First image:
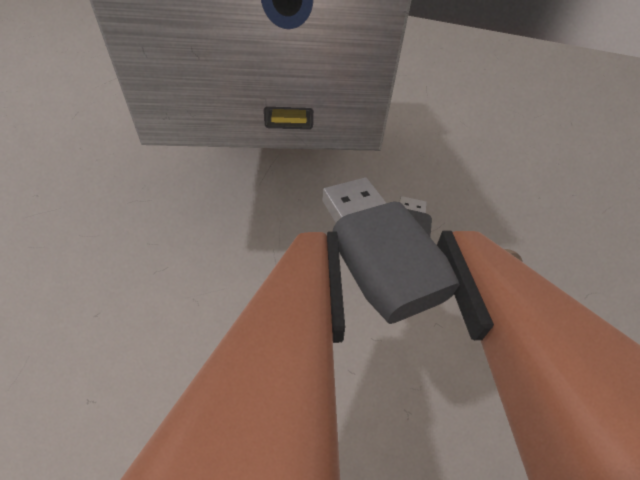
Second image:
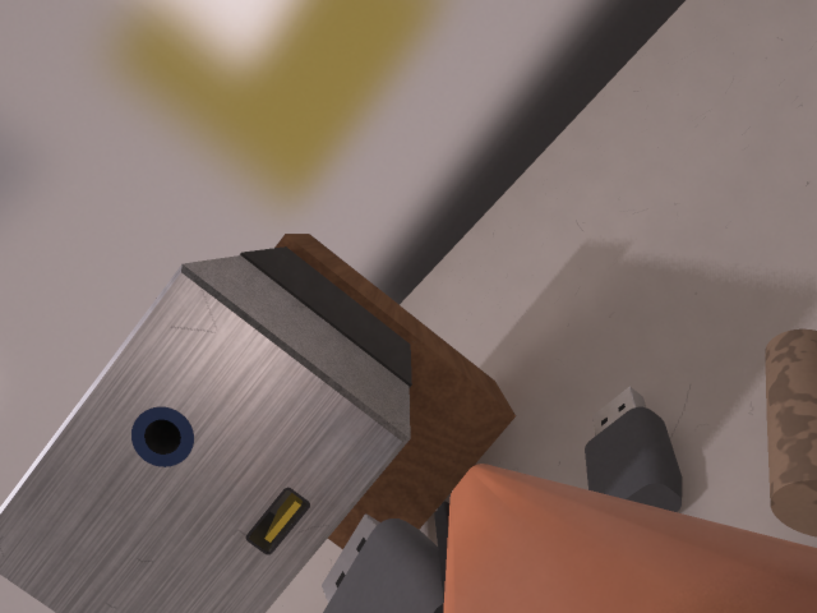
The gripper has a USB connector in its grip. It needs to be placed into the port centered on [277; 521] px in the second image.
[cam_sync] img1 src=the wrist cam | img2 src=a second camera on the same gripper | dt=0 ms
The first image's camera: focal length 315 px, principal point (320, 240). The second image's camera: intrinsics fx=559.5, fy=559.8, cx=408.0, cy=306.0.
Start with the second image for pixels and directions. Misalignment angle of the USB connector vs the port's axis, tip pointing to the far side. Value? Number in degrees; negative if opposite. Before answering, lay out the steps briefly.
Tip at (355, 555)
10 mm back along its center line: (371, 581)
If it were straight, that would be at (348, 599)
The difference has a component of 19.7 px to the near side
At about 6.94 px/mm, that's 19.7 / 6.94 = 2.8 mm
Its rear end leans asin(2.8 / 10) = 16° that way, so its tip points to the far side
Answer: 16
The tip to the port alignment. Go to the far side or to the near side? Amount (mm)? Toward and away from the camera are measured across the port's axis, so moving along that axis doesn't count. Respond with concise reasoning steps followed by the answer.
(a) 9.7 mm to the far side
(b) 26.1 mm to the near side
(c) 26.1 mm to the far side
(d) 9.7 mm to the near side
The second image: tip at (355, 555), port at (277, 521)
The first image: tip at (344, 188), port at (288, 118)
Let g be the gap along the axis, d the offset away from the second image's camera, and s the offset to the right in the second image
s ≈ 14.0 mm
In the second image it looks 0.4 mm out along the axis: 0.51 g + 0.85 d - 0.1 s = 0.4
In the first image it looks 14.7 mm across the axis (right is positive): -0.91 d + 0.42 s = 14.7
Solving: g = 19.7 mm, d = -9.7 mm
Answer: a
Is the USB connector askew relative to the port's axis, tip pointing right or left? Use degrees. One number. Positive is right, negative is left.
-13
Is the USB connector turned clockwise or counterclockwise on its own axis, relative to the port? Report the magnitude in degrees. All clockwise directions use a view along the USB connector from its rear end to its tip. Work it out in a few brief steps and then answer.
Across its tip, its midline runs from (332, 593) to (376, 520)
Matched to the port, that would run from (331, 592) to (378, 521)
So it's rolled about 3° counterclockwise
Answer: 3° counterclockwise
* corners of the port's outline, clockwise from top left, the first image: (265, 108), (311, 110), (311, 127), (266, 126)
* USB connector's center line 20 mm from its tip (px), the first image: (384, 246)
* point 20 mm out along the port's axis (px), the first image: (287, 154)
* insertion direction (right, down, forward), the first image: [-0.05, -0.69, 0.72]
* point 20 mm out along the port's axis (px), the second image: (248, 589)
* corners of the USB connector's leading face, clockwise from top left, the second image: (365, 512), (388, 527), (345, 600), (320, 585)
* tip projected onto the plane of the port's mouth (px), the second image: (364, 495)
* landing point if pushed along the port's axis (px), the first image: (337, 151)
